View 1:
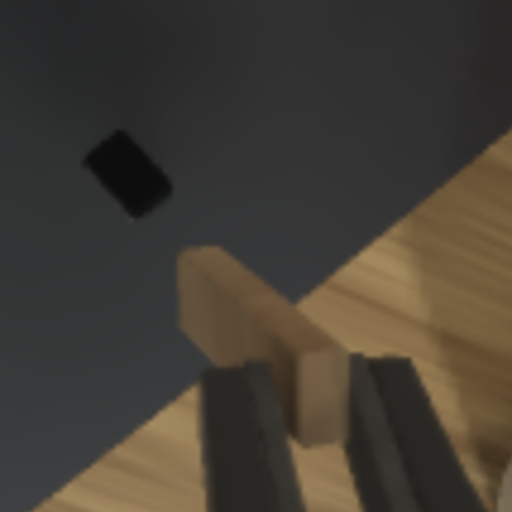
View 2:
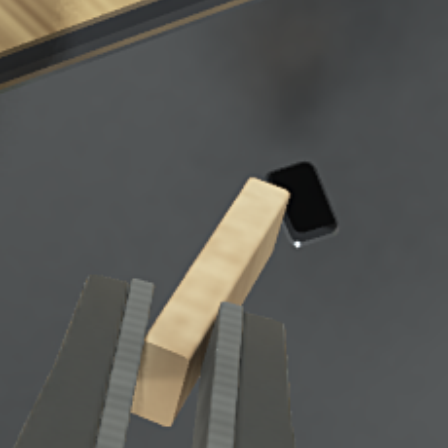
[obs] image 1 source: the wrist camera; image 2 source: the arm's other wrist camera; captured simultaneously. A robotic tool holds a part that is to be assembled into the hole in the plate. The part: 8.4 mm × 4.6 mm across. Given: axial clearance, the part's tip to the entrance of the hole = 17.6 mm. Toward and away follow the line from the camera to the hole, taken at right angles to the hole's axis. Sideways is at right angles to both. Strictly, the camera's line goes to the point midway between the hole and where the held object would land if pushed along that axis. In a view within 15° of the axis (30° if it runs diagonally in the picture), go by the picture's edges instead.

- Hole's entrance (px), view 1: (129, 176)
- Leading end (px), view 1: (200, 288)
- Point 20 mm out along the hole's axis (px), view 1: (158, 249)
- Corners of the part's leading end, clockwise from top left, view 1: (176, 251), (220, 244), (223, 324), (180, 331)
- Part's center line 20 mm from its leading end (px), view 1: (273, 352)
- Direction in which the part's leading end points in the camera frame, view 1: [-0.20, -0.25, 0.95]
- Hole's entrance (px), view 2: (301, 204)
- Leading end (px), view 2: (260, 216)
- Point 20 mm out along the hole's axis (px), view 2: (284, 283)
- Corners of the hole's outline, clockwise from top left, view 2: (264, 176), (310, 161), (339, 232), (293, 246)
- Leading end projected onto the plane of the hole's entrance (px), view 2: (278, 151)
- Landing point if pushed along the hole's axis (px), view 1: (171, 221)
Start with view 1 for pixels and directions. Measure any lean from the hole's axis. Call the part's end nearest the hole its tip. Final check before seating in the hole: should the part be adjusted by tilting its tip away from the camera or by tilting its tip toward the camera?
It should be adjusted by tilting its tip 3° toward the camera.
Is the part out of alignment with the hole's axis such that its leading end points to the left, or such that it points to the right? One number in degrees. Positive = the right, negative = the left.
-11
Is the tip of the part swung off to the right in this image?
No.
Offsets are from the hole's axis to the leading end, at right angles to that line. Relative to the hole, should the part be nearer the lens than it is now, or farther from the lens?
Nearer
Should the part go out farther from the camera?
No
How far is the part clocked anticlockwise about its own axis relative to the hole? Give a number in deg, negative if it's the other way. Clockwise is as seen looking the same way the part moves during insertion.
-37
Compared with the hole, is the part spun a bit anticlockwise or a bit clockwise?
clockwise
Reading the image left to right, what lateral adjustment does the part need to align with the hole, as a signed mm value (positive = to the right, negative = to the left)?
-2.3 mm
